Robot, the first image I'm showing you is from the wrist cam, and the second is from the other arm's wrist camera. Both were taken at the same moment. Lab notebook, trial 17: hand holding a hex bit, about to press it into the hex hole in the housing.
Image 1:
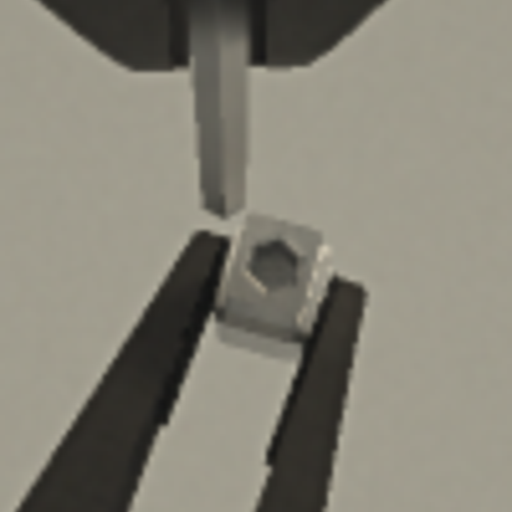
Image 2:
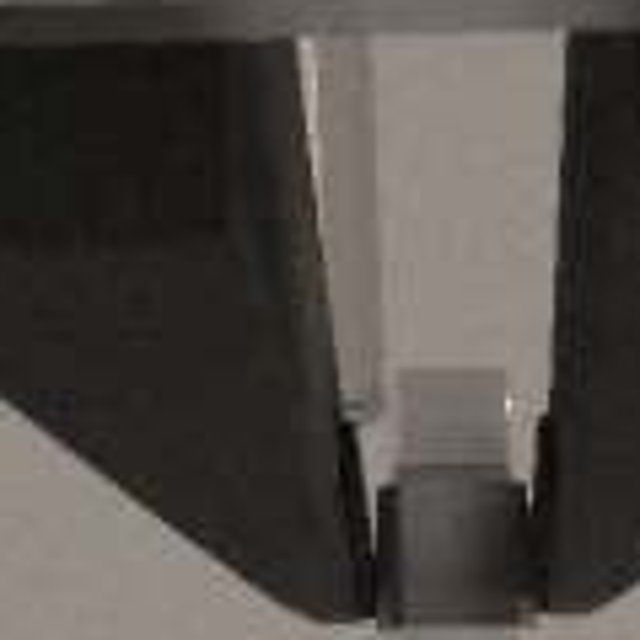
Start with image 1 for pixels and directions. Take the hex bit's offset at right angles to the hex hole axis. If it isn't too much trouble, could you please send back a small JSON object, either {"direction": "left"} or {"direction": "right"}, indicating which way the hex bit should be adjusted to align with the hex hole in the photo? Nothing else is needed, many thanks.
{"direction": "right"}
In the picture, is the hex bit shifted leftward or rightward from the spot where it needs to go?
It's shifted leftward.
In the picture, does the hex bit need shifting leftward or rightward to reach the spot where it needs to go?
It needs shifting rightward.
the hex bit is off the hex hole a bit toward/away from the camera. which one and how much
away, 8.1 mm
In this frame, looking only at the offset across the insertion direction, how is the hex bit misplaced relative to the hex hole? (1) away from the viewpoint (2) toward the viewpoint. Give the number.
1
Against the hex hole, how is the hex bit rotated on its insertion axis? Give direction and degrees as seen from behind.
Anticlockwise 18°
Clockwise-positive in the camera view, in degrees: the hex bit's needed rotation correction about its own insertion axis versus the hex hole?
18°
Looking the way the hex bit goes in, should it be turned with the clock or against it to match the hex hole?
With it
